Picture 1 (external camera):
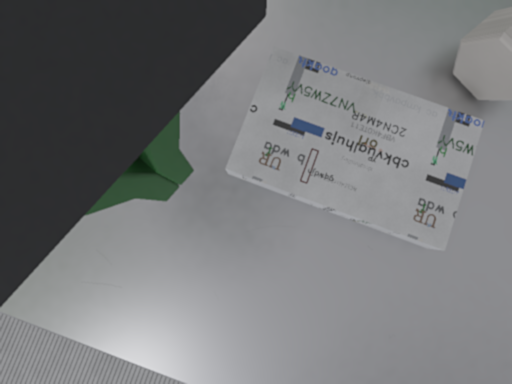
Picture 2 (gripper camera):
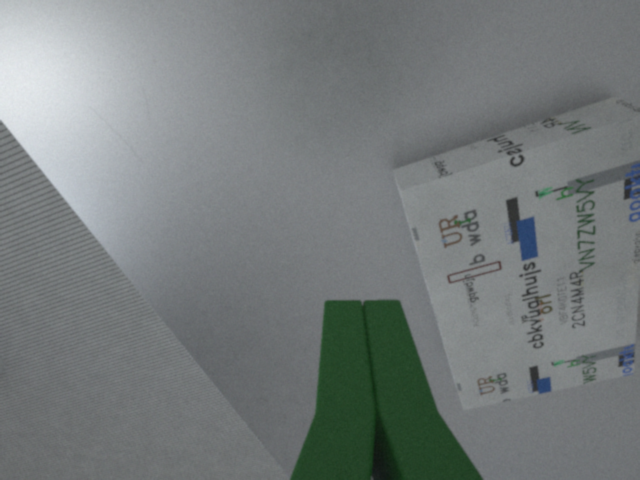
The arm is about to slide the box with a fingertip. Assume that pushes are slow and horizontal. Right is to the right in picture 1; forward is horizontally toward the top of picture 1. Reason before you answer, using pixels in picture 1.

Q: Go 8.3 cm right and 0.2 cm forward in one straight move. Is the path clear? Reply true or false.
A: Path of the gripper's tip: (161, 169) to (356, 164)
Height above the table: 10.8 cm to 10.8 cm
Nothing is in the way.
Answer: true
